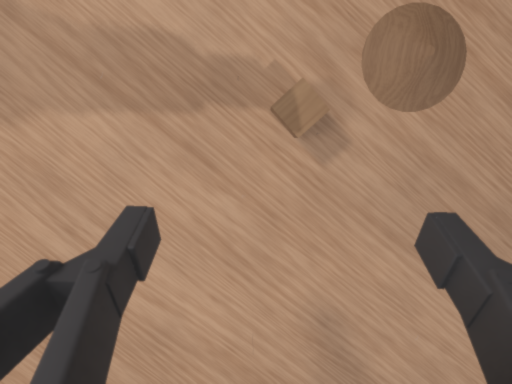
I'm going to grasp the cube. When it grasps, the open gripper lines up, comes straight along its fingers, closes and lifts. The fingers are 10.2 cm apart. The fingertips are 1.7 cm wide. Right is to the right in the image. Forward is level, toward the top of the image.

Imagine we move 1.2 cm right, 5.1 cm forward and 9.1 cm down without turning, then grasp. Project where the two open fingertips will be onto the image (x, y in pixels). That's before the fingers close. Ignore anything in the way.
[218, 109] and [376, 111]

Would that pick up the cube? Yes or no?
Yes
